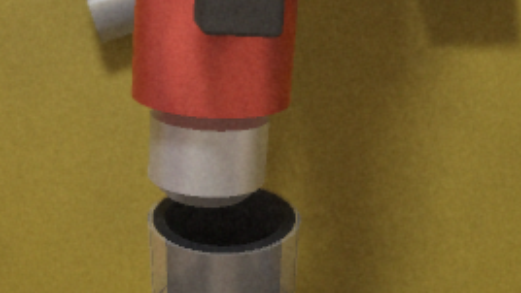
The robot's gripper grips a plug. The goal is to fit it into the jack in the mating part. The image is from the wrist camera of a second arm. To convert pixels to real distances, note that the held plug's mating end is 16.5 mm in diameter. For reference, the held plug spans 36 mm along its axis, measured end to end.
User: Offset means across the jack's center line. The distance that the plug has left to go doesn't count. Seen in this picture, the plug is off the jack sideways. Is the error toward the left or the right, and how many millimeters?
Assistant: Toward the left, 2.6 mm
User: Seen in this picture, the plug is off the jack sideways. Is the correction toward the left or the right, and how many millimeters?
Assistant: Toward the right, 2.6 mm
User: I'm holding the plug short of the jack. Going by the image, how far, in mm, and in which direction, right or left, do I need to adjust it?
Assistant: 2.6 mm, right
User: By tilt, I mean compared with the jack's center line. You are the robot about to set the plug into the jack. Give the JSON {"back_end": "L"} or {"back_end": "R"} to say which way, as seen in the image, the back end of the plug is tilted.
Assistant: {"back_end": "R"}
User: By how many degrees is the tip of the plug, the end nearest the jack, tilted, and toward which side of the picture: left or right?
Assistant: 3.3° to the left
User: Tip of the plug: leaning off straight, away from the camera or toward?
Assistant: Toward
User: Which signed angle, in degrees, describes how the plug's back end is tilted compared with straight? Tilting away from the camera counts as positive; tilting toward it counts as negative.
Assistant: +6.1°
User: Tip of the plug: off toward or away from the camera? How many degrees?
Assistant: Toward, 6.1°
